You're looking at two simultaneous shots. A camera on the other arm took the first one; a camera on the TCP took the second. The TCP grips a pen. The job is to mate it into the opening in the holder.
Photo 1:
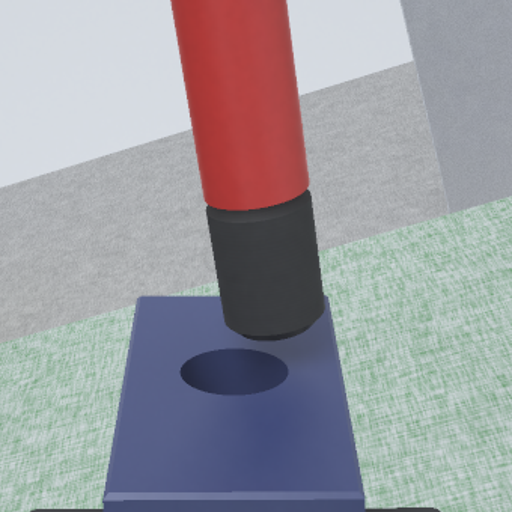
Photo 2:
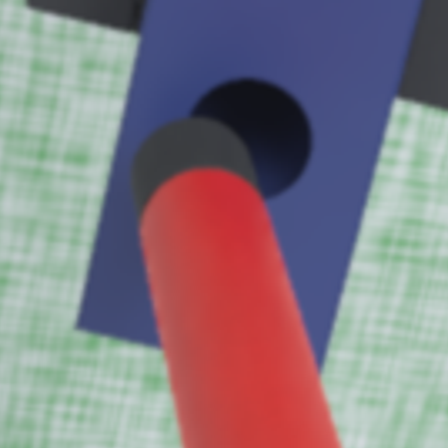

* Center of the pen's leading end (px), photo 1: (276, 323)
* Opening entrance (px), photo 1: (234, 371)
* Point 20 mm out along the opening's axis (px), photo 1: (232, 126)
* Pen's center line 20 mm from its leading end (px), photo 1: (240, 80)
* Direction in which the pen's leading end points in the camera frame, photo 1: [0.16, 0.86, 0.48]
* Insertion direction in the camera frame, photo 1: [0.02, 0.89, 0.46]
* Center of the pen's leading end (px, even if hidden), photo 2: (190, 171)
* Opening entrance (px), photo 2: (248, 140)
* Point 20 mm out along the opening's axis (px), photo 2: (234, 244)
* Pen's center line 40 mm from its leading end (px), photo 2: (251, 413)
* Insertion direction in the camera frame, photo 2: [0.04, -0.44, 0.90]
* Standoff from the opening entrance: 3.3 mm
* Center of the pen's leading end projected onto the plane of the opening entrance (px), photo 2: (193, 155)
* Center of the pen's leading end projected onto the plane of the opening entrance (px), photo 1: (275, 360)

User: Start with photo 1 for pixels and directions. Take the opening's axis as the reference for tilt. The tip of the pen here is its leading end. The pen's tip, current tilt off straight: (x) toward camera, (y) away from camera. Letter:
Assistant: y

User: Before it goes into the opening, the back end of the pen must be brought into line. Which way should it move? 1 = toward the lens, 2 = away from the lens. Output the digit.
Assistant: 2

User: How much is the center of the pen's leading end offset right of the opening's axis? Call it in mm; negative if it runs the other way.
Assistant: 3.4

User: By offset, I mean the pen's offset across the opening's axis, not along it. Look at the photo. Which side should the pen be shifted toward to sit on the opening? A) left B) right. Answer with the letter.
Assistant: A

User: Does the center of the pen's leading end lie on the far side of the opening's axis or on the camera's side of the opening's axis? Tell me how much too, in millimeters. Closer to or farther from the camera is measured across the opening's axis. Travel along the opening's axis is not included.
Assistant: Far side, 2.0 mm

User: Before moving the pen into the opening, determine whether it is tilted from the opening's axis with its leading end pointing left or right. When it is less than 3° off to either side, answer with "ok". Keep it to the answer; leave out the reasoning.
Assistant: Right

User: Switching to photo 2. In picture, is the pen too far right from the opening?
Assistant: No

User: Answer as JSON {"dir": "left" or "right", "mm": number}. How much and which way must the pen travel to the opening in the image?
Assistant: {"dir": "right", "mm": 3.5}
